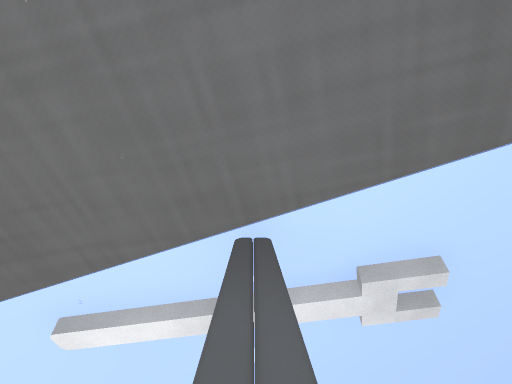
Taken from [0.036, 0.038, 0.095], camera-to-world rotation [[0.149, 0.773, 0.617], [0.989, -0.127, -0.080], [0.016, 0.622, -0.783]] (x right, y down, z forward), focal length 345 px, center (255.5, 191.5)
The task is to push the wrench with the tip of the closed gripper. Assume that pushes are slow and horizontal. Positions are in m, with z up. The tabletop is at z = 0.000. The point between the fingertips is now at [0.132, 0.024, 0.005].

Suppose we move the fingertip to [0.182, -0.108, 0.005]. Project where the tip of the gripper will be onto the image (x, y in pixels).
[7, 342]

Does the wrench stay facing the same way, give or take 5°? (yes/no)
yes
